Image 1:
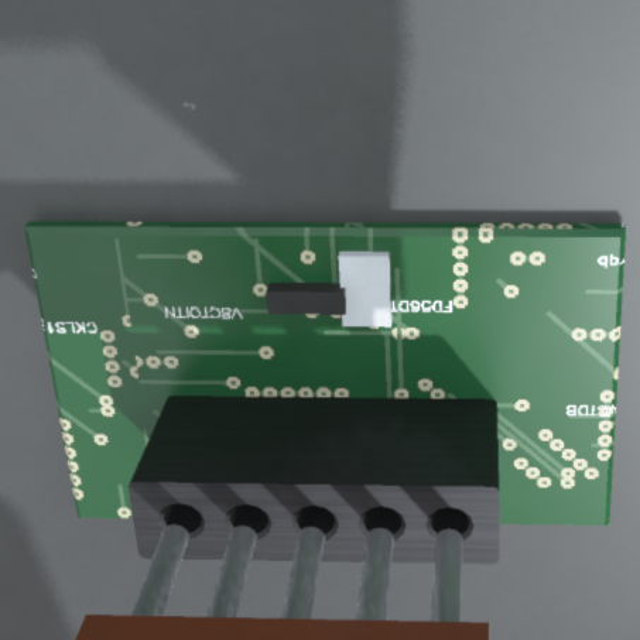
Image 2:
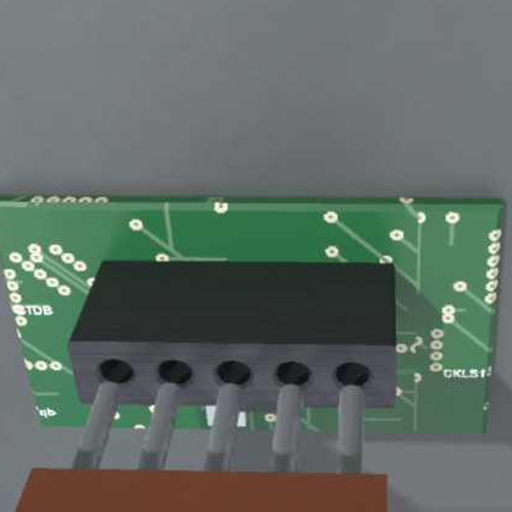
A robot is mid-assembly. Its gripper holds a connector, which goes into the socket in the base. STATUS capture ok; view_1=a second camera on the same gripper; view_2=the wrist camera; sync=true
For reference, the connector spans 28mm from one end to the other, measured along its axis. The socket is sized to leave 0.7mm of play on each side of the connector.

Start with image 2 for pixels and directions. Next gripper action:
It's lined up and straight, so push it straight in.
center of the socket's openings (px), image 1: (315, 523)
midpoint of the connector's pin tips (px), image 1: (311, 537)
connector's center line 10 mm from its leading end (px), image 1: (297, 608)
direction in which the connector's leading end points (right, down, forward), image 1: [0.04, -0.37, 0.93]
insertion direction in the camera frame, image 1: [0.04, -0.37, 0.93]
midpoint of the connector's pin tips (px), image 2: (230, 392)
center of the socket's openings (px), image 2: (233, 375)
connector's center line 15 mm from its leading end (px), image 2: (212, 494)
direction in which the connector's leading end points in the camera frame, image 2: [0.03, -0.45, 0.89]
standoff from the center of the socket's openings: 2.5 mm
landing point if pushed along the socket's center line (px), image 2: (233, 377)
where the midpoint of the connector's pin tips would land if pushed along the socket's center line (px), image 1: (314, 521)
